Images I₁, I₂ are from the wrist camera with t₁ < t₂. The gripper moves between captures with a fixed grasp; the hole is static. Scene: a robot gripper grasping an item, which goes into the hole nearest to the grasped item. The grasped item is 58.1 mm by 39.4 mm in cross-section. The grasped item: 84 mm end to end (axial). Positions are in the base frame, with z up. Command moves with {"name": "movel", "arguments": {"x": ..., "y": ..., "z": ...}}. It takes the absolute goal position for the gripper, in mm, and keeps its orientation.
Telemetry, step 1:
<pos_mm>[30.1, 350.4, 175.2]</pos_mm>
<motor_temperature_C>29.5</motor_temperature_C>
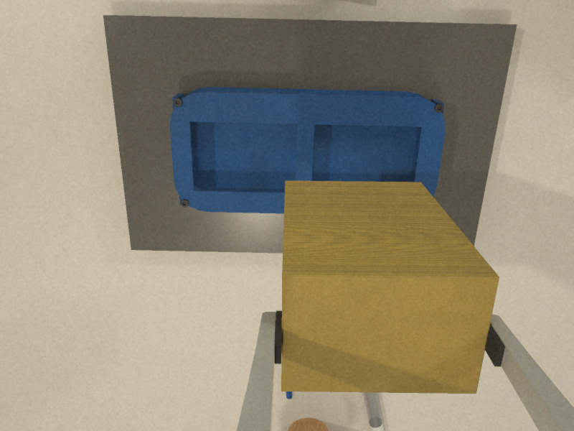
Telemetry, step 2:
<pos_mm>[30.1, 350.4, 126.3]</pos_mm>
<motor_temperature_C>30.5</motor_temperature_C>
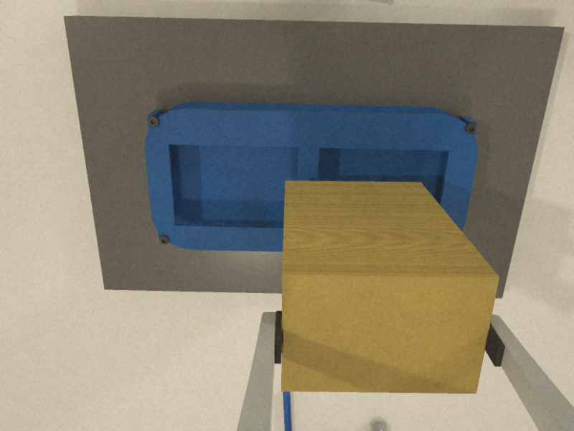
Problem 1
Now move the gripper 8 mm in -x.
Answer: {"name": "movel", "arguments": {"x": 22.1, "y": 350.4, "z": 126.3}}
